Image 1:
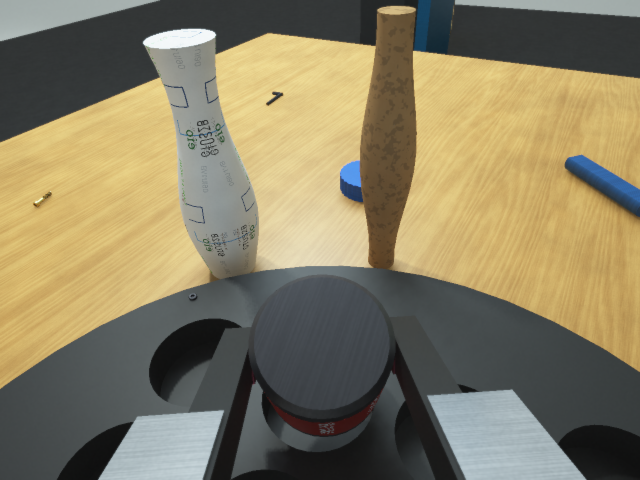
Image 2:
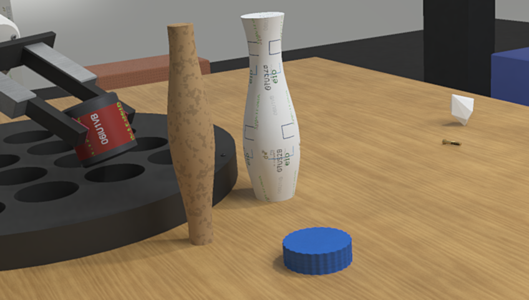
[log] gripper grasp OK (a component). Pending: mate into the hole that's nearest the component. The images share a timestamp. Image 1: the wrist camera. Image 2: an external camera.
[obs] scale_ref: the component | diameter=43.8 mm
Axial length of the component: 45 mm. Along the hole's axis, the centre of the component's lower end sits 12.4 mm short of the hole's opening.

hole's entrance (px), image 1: x=318, y=394
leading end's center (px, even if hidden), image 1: x=323, y=375
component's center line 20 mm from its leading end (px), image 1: x=323, y=361
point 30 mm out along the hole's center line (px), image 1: x=314, y=349
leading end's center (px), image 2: x=110, y=158
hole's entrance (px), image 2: x=114, y=172
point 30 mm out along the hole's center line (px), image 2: x=109, y=134
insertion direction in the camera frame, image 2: [0.07, 0.95, 0.29]
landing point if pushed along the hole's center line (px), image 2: x=112, y=173
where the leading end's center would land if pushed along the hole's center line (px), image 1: x=325, y=393
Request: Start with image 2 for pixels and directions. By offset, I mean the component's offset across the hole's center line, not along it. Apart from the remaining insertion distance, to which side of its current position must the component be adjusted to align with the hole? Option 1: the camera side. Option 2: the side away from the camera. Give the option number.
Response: 2
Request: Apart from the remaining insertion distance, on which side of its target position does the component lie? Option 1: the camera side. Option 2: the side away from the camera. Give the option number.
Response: 1
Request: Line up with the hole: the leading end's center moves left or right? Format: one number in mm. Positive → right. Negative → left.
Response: 1.5
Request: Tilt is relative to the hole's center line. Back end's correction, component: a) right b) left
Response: a
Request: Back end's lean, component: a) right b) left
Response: b
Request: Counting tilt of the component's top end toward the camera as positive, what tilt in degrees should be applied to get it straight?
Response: 13.1°
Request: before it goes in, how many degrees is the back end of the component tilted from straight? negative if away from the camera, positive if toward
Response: -13.1°
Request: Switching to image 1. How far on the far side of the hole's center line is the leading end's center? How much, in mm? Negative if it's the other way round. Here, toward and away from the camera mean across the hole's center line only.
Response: 0.5
